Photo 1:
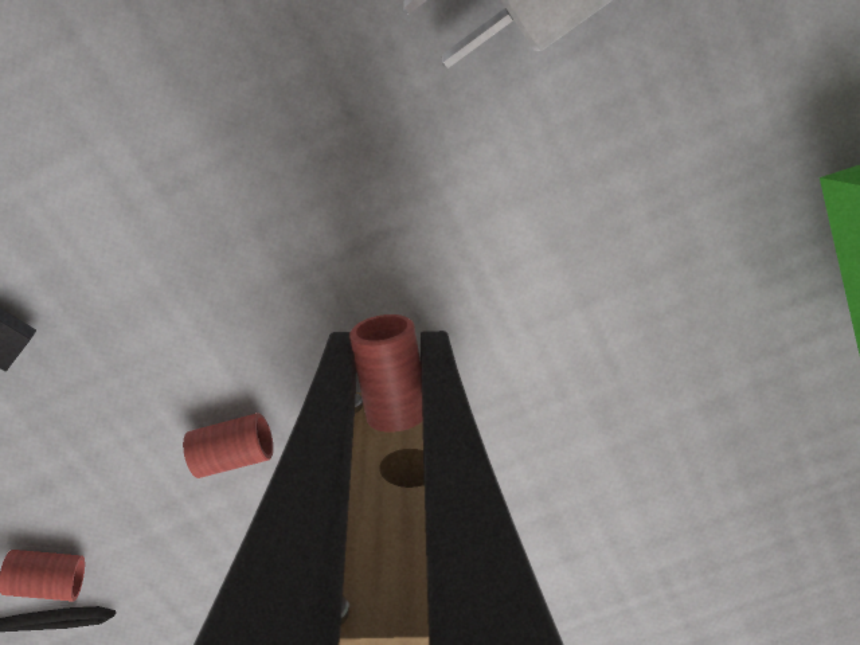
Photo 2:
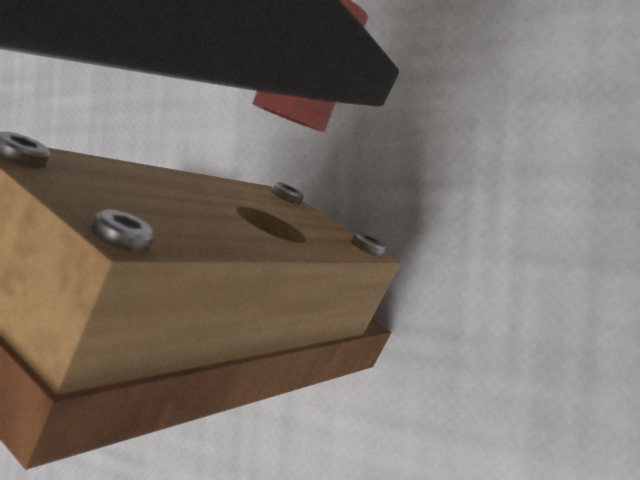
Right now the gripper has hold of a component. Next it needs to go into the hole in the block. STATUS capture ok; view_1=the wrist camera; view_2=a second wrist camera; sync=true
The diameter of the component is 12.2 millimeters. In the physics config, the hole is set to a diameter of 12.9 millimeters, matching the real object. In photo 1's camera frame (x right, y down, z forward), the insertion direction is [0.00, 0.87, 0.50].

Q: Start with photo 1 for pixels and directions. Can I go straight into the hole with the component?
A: No. Swing the component's back end 8 degrees right and 4 degrees toward the camera, pivoting on its tip. Move the component 2.4 mm right and 5.1 mm away from the camera. Then slide it straight in.
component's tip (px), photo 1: (397, 414)
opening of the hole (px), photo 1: (409, 467)
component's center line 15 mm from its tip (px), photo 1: (385, 347)
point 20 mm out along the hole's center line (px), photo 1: (408, 388)
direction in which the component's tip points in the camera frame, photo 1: [0.14, 0.89, 0.44]
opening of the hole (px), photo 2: (271, 224)
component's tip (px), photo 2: (288, 118)
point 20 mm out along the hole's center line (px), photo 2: (322, 115)
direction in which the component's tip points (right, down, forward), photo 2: [-0.36, 0.93, 0.10]
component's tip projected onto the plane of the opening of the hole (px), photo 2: (243, 216)
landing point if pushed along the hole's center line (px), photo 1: (398, 483)
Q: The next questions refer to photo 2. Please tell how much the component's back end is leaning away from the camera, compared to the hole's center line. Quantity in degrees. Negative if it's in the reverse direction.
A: 8
